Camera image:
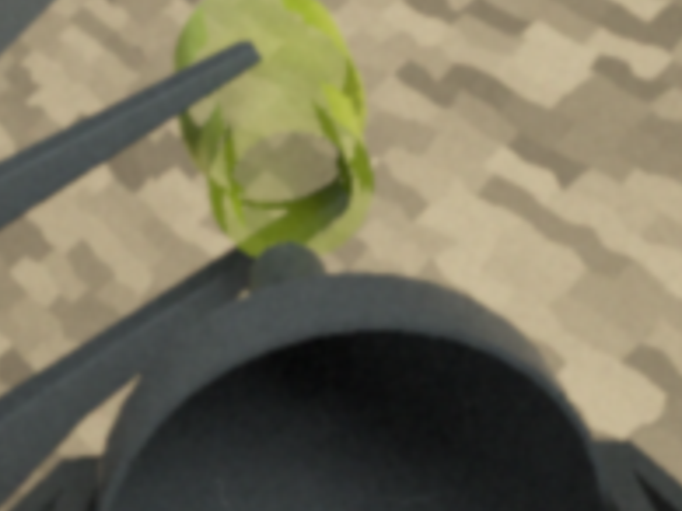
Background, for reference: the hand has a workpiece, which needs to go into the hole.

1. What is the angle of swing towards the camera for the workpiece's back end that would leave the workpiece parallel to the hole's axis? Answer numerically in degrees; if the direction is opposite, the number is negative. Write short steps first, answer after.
If it were straight, the workpiece would be seen about 29° from end-on
It's seen about 25° from end-on
Its back end leans 29 - 25 = 4° closer to the camera, so its tip points farther from the camera
Answer: -4
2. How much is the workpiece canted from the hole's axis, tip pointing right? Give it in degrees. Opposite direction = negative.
-1
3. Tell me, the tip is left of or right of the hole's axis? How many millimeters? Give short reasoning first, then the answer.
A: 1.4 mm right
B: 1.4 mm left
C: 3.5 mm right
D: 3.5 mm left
Tip at (287, 278), hole at (291, 188)
Gap along the axis ≈ 25.3 mm
Pushed straight in, it lands at (270, 198)
Its miss has a component of 23.5 px left
Scale that way ≈ 6.78 px/mm
Offset = 23.5 / 6.78 = 3.5 mm
Answer: D
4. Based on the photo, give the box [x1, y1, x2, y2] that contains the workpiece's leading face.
[248, 242, 325, 313]
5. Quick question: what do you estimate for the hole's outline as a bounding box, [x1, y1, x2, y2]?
[230, 130, 353, 244]
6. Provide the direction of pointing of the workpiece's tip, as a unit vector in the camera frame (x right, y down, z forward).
[-0.14, -0.39, 0.91]
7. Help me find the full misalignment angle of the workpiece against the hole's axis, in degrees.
4°
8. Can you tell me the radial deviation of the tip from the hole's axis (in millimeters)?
3.5 mm
